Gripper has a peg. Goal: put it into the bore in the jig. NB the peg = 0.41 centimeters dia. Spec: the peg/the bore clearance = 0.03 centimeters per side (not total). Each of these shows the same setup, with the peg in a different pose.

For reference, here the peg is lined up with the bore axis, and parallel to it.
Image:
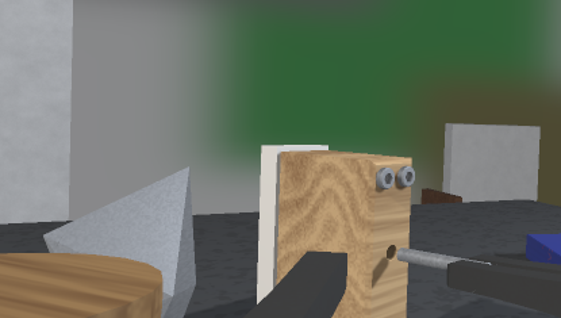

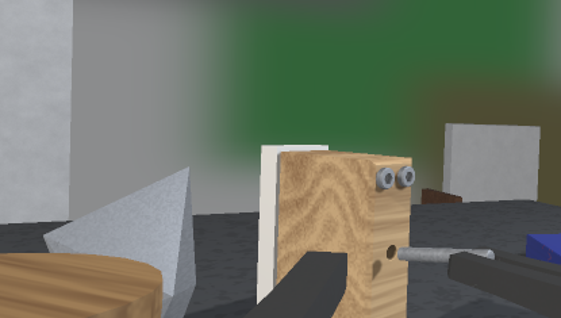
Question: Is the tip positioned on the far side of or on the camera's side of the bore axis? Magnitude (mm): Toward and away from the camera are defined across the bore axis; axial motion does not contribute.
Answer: Camera's side, 2 mm

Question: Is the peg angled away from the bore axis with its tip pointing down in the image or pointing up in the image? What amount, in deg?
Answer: Down, 6.1 degrees

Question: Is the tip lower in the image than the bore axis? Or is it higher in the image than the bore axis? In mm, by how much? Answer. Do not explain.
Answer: 0 mm

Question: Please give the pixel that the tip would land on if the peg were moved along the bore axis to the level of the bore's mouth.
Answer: (388, 251)

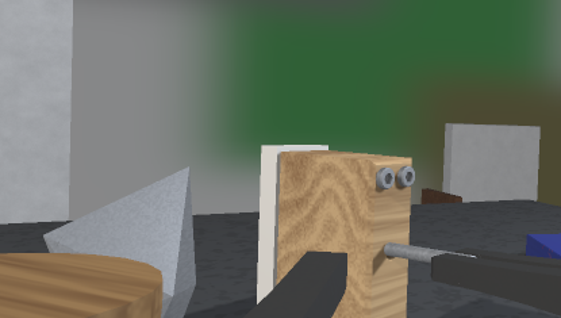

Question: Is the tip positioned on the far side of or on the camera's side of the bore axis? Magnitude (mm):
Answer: Camera's side, 2 mm

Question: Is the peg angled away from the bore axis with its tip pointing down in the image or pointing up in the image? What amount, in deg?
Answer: Down, 0.6 degrees

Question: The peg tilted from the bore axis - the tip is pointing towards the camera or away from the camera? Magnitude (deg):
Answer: Away, 2.3 degrees

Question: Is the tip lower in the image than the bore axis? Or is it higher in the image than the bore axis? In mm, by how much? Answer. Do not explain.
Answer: Higher, 1 mm

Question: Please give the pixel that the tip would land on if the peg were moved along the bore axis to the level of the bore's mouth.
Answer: (387, 248)

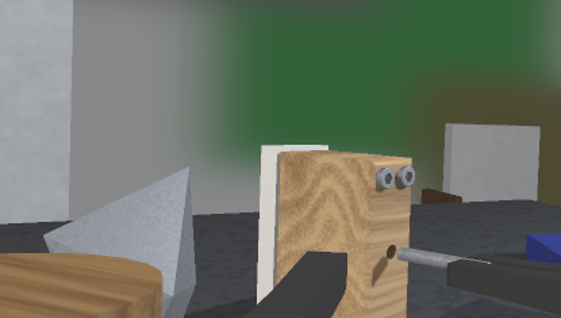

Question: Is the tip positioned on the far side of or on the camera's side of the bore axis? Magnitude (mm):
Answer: 0 mm

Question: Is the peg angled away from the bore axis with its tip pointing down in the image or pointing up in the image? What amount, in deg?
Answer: Down, 0.1 degrees

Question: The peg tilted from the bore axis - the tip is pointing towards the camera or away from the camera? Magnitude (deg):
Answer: Away, 0.2 degrees

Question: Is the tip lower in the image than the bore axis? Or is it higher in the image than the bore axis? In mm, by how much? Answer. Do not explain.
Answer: 0 mm

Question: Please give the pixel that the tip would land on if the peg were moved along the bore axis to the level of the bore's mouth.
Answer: (391, 251)

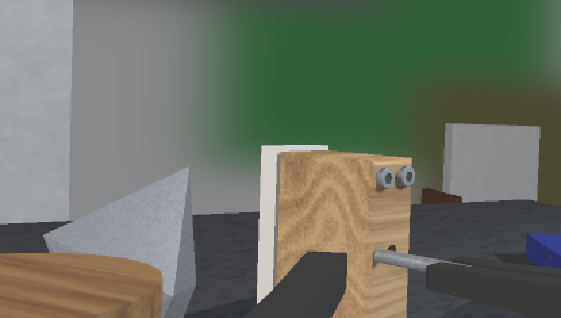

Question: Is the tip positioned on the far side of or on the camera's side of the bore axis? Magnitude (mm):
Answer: Camera's side, 6 mm

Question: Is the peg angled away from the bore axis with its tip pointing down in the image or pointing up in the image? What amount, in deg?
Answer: Up, 0.2 degrees

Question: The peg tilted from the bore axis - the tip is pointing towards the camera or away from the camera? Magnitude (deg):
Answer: Towards, 2.7 degrees

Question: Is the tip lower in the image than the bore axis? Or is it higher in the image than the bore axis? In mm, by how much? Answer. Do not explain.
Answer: Lower, 2 mm

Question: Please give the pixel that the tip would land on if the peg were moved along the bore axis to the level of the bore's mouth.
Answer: (377, 255)

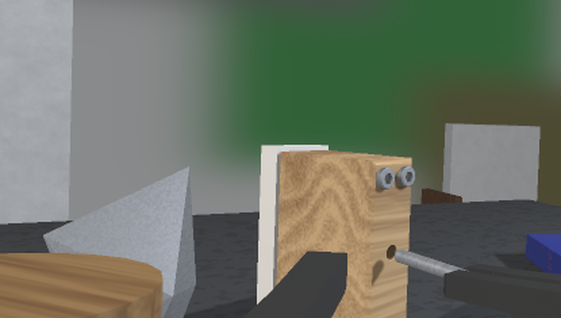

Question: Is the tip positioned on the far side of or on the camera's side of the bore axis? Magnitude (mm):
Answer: Camera's side, 2 mm

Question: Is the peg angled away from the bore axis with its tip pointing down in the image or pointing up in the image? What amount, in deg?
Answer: Up, 6.1 degrees

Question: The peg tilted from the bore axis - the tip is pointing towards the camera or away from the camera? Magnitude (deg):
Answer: Towards, 1.7 degrees

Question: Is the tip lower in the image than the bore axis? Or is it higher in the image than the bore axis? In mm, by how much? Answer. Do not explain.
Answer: 0 mm

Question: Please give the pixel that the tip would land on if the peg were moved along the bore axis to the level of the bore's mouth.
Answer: (388, 253)

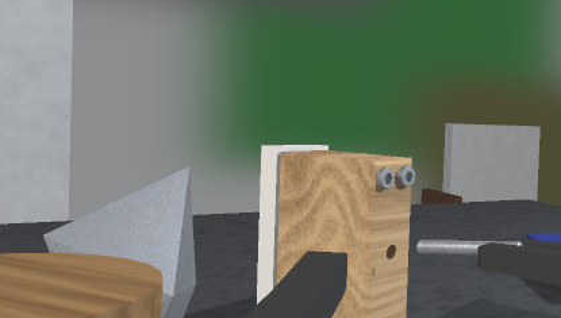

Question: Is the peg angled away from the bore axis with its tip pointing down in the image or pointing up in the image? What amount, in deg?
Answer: Down, 7.5 degrees

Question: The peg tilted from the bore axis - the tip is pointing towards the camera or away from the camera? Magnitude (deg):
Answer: Towards, 8.0 degrees

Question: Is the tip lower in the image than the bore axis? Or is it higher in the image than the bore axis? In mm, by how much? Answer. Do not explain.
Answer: Higher, 3 mm

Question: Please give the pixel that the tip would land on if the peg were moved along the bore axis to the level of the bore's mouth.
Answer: (392, 241)
